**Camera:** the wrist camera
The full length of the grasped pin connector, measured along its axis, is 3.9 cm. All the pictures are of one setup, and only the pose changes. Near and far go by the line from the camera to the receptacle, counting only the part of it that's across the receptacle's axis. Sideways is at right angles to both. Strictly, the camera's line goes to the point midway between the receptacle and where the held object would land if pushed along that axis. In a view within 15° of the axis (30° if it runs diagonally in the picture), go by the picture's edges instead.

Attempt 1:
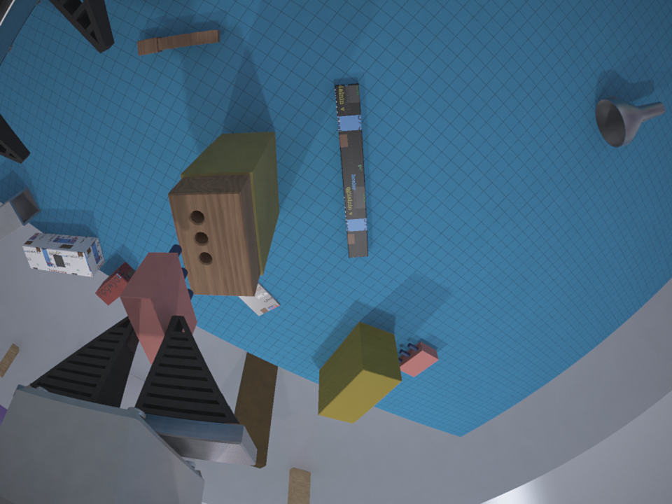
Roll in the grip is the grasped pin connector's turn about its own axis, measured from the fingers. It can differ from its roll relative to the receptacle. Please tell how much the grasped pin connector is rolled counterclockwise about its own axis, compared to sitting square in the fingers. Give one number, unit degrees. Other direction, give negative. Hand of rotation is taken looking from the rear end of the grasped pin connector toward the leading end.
-1
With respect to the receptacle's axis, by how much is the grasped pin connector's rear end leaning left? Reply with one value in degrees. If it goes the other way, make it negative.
0
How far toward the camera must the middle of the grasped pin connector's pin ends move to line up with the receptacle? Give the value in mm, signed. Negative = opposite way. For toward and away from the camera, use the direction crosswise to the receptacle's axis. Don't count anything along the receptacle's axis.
0.9
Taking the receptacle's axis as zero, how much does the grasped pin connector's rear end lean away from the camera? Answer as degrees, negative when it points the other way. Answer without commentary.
0
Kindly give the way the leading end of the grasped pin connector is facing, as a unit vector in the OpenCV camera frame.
[0.00, -0.57, 0.82]

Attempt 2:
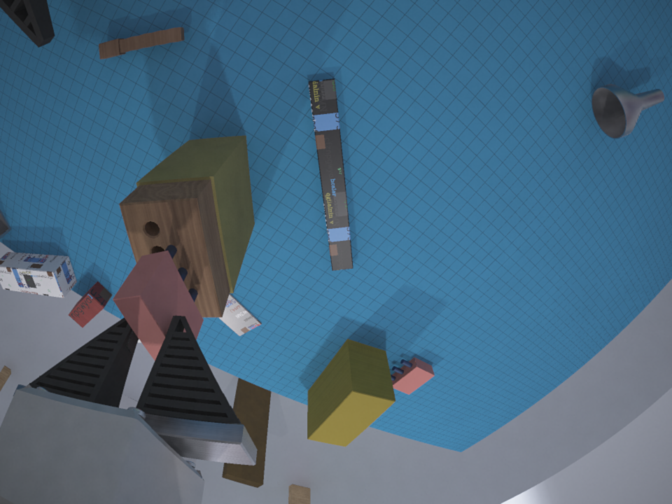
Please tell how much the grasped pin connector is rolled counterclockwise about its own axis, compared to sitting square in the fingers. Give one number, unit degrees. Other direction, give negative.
11
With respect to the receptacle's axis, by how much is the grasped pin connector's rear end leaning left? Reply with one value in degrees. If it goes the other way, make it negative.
0
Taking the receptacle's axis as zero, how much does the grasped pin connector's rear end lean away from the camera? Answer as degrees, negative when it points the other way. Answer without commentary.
3
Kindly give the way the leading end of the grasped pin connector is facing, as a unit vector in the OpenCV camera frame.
[0.00, -0.57, 0.82]

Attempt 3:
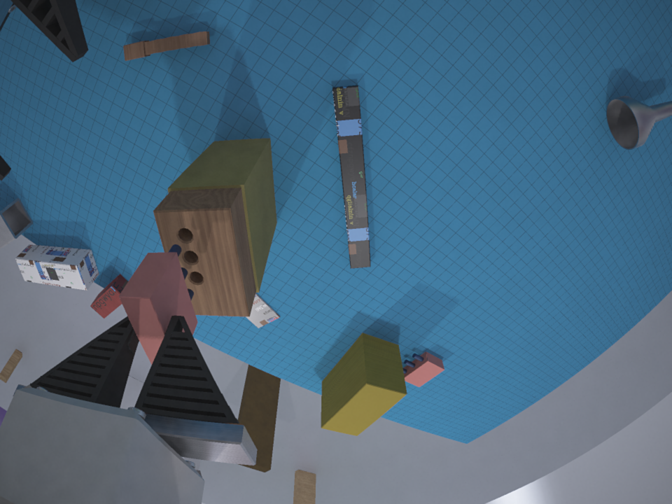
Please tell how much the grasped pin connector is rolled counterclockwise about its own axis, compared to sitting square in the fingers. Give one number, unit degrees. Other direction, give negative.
0
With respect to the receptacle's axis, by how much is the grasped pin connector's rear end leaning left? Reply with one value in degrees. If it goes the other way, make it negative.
0
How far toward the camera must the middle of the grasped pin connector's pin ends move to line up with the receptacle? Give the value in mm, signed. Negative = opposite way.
0.0
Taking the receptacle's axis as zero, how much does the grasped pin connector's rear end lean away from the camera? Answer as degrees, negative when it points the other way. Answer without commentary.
0
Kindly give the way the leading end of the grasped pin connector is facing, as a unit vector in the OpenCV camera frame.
[0.00, -0.57, 0.82]

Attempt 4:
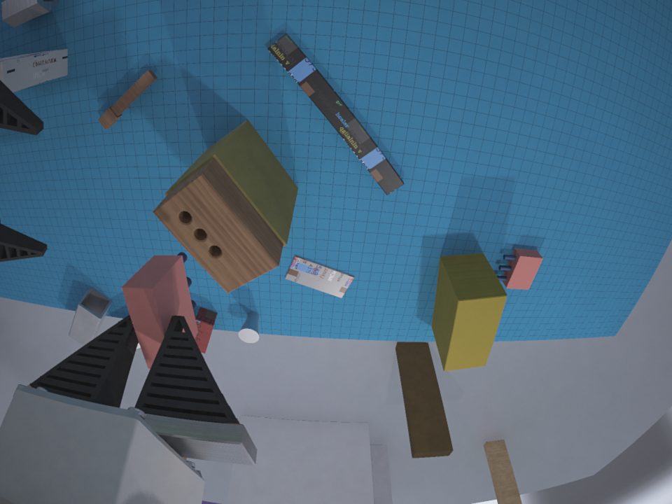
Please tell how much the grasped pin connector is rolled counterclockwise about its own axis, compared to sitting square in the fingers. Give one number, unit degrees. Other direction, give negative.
0
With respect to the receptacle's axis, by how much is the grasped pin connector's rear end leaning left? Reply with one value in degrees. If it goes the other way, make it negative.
7
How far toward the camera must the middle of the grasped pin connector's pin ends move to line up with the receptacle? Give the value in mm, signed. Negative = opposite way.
3.2
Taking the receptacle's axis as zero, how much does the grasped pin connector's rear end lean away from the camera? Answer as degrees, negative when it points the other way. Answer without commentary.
-7
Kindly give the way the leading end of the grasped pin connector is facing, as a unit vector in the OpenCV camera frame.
[0.03, -0.42, 0.91]

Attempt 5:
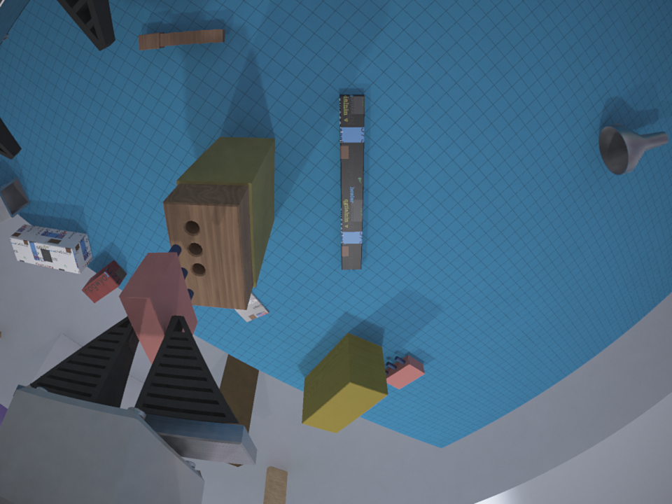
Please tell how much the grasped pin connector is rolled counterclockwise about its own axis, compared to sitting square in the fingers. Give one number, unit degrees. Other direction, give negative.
0
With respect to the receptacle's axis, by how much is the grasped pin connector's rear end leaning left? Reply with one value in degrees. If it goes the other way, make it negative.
0
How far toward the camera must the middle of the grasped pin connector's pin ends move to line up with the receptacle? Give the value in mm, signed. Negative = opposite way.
-0.2
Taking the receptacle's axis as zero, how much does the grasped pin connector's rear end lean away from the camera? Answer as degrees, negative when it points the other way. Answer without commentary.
0
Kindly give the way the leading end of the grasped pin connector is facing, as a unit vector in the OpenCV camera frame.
[0.00, -0.57, 0.82]

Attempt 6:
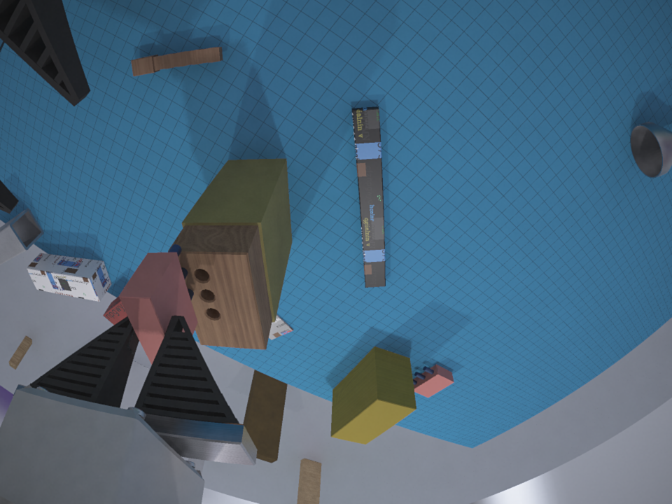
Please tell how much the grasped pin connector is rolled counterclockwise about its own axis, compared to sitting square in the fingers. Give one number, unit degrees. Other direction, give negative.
0
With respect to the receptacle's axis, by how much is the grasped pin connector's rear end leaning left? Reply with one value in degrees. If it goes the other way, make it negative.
-1
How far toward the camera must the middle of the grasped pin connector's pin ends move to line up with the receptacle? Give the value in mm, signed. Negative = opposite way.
-7.9
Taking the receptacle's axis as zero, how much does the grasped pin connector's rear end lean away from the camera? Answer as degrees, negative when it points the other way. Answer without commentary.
-3
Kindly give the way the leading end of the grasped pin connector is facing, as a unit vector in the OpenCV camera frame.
[0.00, -0.57, 0.82]

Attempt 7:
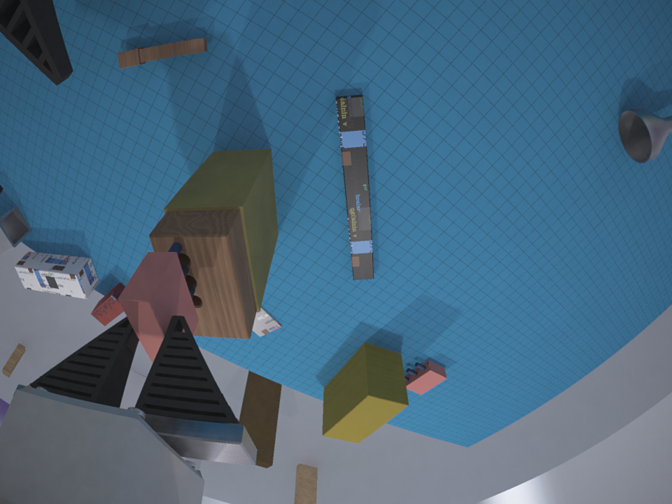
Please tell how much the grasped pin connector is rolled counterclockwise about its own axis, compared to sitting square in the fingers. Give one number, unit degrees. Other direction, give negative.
0
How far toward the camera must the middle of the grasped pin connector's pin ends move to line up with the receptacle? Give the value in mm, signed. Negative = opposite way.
-6.6
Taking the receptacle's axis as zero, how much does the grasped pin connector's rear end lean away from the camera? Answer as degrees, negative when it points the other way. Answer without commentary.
2
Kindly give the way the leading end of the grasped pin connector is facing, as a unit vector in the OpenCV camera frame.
[0.03, -0.61, 0.79]

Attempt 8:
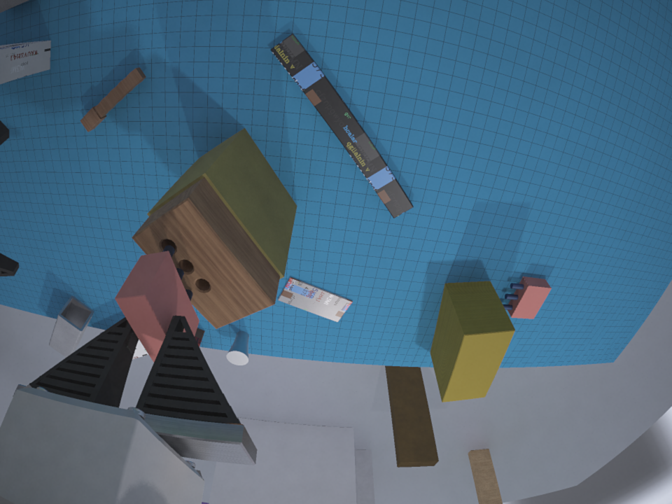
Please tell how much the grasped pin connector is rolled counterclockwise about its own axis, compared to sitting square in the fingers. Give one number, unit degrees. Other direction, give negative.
7
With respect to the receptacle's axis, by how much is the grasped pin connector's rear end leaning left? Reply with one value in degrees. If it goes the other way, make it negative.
-2
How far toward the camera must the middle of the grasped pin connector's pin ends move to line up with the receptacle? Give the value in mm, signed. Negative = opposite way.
3.5
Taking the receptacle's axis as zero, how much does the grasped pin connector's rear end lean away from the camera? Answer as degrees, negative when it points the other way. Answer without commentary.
-3
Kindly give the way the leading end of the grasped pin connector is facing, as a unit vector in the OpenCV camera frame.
[-0.06, -0.56, 0.83]
